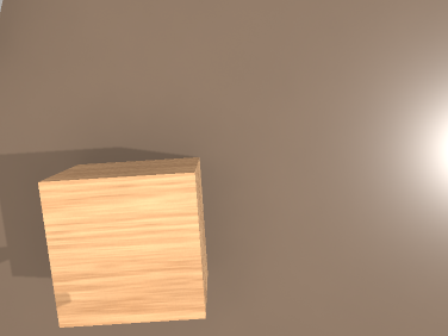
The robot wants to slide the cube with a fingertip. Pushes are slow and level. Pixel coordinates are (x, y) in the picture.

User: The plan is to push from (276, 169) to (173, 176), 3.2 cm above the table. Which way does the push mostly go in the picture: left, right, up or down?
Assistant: left

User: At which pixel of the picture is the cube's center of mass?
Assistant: (135, 234)

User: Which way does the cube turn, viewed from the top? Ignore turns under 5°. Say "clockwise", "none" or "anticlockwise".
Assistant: anticlockwise
